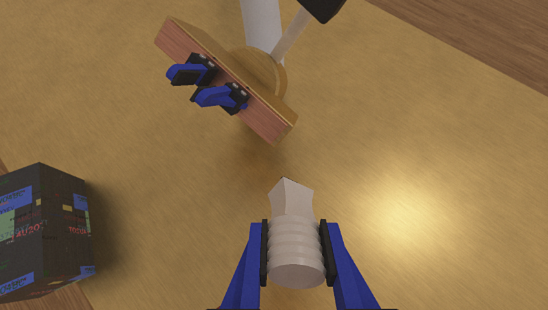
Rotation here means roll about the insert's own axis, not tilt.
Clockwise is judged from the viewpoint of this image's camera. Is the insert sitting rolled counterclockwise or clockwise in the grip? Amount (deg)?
clockwise, 32°

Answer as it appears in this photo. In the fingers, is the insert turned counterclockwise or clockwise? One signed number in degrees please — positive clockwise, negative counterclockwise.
32

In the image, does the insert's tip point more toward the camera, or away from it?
away

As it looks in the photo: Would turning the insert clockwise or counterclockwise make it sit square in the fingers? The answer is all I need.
counterclockwise

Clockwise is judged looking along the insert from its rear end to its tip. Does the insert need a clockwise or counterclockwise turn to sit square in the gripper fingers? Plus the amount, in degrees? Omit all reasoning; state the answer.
counterclockwise, 32°
